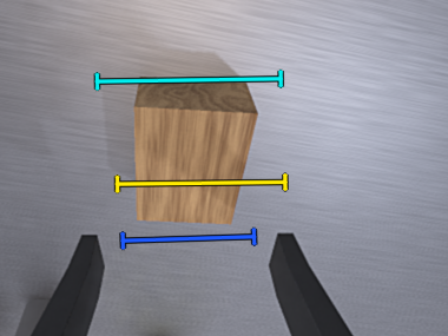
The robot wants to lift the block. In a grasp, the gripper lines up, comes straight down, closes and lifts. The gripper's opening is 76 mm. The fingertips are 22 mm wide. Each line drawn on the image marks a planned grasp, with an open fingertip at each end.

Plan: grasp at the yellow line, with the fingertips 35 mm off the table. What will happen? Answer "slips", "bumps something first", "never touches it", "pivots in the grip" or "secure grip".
never touches it
